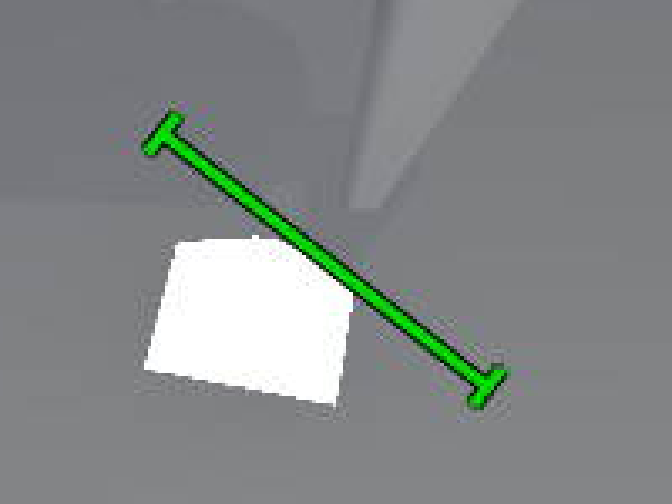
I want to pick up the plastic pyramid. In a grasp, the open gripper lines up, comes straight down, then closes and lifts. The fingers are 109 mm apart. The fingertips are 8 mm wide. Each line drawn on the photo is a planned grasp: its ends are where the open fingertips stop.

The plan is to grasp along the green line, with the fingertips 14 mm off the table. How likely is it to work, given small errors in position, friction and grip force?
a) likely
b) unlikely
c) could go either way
b
